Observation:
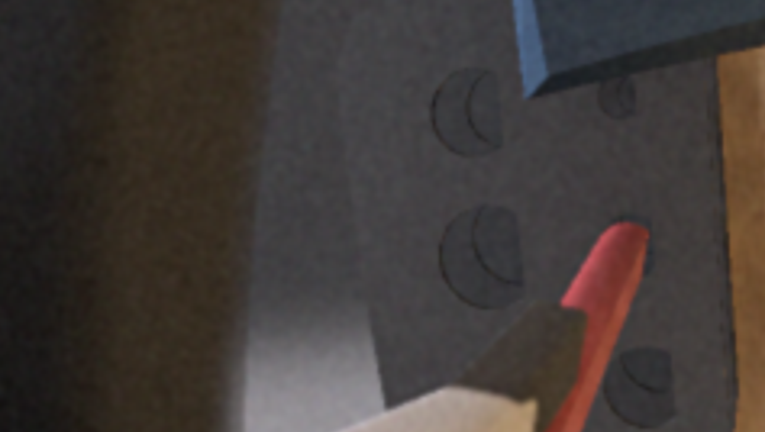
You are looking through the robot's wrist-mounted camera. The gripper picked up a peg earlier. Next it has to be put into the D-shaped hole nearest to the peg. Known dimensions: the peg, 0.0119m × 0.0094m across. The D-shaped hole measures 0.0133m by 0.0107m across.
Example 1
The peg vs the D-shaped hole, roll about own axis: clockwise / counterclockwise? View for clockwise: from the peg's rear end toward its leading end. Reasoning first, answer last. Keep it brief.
Across its leading end, its midline runs from (604,248) to (650,257)
Matched to the D-shaped hole, that would run from (603,254) to (651,250)
So it's rolled about 16° clockwise
Answer: Clockwise

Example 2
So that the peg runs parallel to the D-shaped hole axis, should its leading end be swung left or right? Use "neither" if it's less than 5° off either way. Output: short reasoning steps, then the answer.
Leading end at (627,252)
30 mm back along its center line: (603,301)
If it were straight, that would be at (601,285)
The difference has a component of 1.4 px right
At about 5.9 px/mm, that's 1.4 / 5.9 = 0.2 mm
Its rear end leans asin(0.2 / 30) = 0° that way
Answer: neither

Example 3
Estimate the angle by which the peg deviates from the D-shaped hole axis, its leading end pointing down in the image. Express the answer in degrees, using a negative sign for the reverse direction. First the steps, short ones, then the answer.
Leading end at (627,252)
30 mm back along its center line: (603,301)
If it were straight, that would be at (601,285)
The difference has a component of 15.7 px down in the image
At about 5.84 px/mm, that's 15.7 / 5.84 = 2.7 mm
Its rear end leans asin(2.7 / 30) = 5° that way, so its leading end points up in the image
Answer: -5

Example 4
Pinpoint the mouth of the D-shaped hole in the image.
(633,245)

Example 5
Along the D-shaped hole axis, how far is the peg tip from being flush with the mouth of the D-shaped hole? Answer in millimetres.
Hard to tell from nearly end-on: probably 0 to 14 mm. A look from the side would help.

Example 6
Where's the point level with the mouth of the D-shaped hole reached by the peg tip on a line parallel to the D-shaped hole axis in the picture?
(633,244)
